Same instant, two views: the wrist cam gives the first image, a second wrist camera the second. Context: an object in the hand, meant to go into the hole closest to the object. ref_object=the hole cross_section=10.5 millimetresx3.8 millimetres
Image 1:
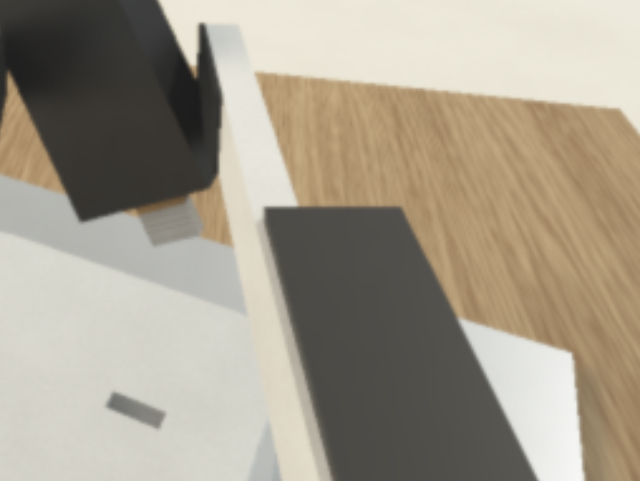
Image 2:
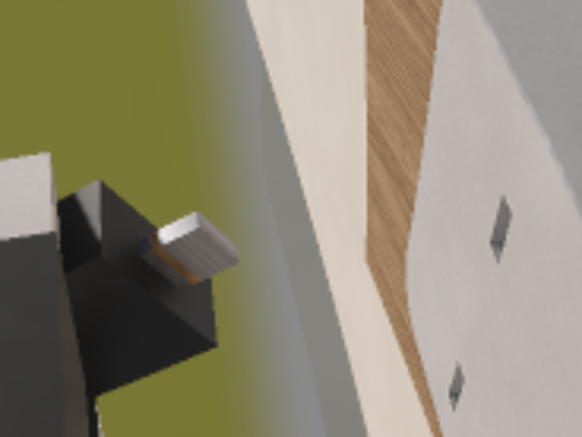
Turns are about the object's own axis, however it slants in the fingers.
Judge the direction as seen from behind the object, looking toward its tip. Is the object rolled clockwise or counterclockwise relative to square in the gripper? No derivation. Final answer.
Clockwise
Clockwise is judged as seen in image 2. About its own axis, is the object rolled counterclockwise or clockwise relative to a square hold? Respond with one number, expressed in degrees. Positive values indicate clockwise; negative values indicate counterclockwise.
-28
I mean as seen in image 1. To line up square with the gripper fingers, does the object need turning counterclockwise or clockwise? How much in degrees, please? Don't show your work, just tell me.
Counterclockwise, 28°
